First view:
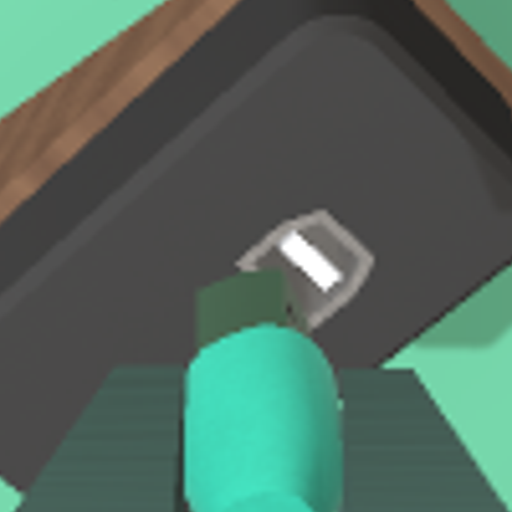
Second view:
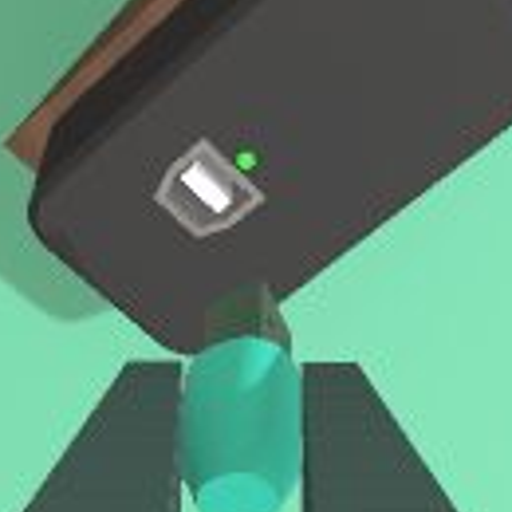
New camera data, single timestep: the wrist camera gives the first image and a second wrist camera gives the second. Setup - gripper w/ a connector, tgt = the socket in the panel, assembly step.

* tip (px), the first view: [257, 309]
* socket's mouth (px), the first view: [311, 266]
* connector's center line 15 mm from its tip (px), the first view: [261, 406]
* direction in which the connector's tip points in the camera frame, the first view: [-0.02, -0.61, 0.80]
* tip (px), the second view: [247, 317]
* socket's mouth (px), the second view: [205, 193]
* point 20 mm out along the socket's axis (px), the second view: [195, 285]
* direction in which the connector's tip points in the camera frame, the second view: [0.04, -0.64, 0.76]
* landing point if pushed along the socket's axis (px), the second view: [252, 236]
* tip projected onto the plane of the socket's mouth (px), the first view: [252, 212]
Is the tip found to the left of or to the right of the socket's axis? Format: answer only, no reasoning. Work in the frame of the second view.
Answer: right
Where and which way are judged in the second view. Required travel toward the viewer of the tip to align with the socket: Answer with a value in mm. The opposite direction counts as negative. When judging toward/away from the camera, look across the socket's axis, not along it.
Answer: 5.3
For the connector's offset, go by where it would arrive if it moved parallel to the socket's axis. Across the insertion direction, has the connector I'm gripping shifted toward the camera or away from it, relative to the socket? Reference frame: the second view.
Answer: It has shifted away from the camera.
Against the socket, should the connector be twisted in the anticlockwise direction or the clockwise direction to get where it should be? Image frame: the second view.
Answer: anticlockwise
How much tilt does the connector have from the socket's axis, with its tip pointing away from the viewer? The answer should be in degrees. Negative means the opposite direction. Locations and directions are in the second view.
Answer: 0
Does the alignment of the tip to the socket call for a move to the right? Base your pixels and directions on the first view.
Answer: yes
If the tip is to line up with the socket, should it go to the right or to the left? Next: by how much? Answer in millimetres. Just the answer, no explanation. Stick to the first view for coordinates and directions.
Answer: 5.1 mm right
